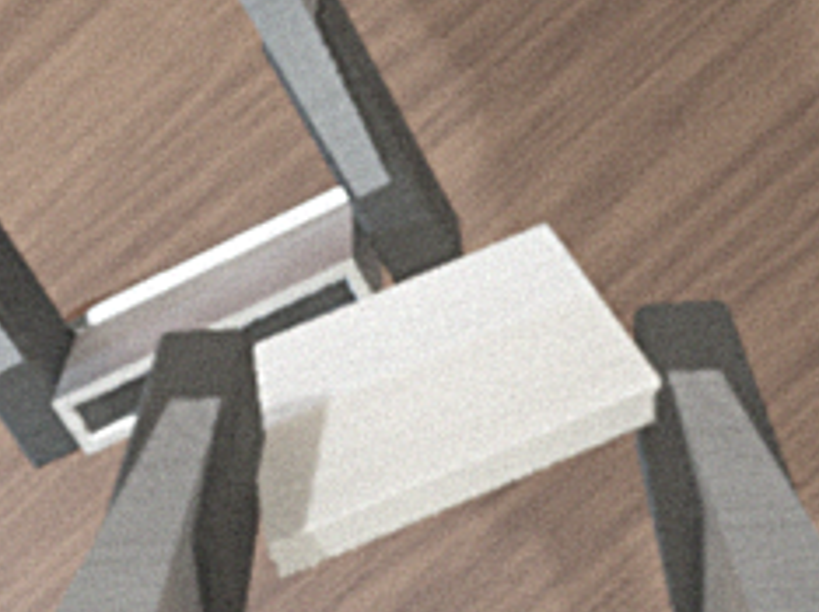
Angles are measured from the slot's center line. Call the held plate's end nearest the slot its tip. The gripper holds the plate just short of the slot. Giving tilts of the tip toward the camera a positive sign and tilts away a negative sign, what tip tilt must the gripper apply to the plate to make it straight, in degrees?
+6°

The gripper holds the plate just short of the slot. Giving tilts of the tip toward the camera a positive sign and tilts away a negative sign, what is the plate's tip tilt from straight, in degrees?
-6°

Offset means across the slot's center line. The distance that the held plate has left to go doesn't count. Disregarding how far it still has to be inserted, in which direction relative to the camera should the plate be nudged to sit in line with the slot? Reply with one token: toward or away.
away

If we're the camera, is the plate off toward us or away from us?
toward us

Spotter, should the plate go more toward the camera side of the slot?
No

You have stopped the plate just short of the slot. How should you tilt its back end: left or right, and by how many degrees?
Left, 6°

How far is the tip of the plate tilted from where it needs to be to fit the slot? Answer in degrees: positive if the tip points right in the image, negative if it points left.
-6°

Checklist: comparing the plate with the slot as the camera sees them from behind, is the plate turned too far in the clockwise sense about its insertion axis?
Yes

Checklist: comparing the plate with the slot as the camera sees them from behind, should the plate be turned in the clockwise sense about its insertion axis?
No

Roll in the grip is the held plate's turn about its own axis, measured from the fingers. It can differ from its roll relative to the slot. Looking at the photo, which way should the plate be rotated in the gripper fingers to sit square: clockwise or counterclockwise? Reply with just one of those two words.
clockwise

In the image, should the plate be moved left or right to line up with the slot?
Left
